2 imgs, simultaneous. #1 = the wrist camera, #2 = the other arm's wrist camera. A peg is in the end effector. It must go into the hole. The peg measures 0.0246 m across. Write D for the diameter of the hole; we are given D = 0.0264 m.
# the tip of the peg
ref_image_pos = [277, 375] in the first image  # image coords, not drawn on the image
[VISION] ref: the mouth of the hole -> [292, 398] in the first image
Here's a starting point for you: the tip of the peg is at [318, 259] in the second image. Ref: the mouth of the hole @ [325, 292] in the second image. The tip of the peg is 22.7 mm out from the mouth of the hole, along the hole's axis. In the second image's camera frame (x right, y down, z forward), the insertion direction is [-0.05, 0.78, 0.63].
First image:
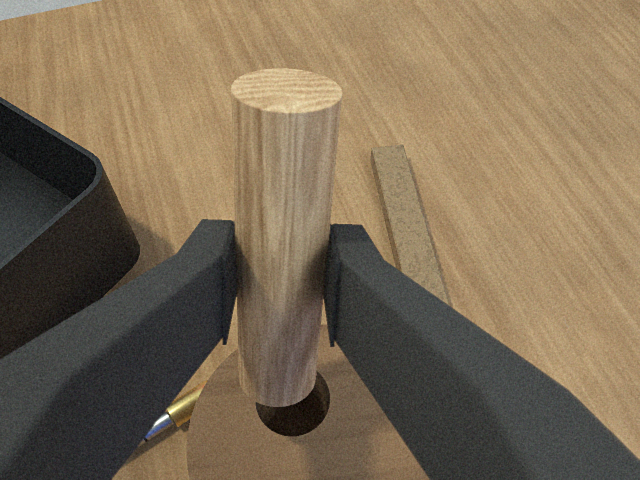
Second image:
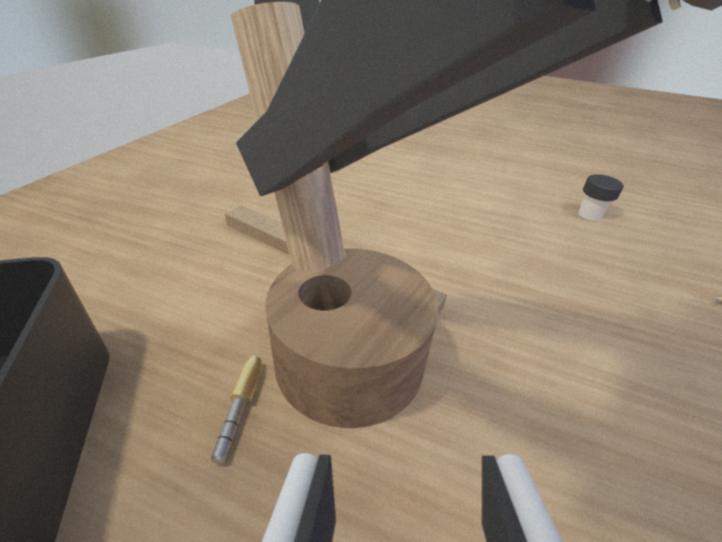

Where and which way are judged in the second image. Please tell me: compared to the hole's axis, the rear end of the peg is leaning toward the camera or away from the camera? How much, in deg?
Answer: away, 16.7°
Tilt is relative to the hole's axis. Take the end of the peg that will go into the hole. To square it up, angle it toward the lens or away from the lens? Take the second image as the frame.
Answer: Away from the lens
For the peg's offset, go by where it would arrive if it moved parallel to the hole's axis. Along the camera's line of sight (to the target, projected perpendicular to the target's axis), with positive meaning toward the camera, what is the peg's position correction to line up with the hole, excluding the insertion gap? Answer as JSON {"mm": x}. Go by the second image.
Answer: {"mm": -2.8}
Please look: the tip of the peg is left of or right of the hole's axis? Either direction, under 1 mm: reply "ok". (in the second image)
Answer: left
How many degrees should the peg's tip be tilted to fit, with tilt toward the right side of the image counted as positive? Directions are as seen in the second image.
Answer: -10.2°
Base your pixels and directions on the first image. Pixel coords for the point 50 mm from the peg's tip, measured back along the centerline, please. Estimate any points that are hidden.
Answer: [281, 252]
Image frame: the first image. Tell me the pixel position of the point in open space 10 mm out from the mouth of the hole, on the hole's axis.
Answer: [291, 388]
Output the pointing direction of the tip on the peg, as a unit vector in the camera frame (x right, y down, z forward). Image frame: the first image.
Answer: [-0.06, 0.80, 0.60]
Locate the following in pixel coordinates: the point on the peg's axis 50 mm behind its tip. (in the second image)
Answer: [294, 145]
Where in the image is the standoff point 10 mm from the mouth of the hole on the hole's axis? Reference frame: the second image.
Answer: [324, 276]
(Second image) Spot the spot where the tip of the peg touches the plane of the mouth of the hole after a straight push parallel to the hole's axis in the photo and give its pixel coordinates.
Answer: [319, 295]
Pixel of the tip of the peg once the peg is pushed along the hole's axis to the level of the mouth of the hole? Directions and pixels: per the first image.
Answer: [281, 398]
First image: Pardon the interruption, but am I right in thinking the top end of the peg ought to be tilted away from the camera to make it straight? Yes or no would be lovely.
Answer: No
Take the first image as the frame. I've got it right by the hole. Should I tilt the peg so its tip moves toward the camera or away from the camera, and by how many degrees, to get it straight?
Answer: Tip away from the camera, 18.2°
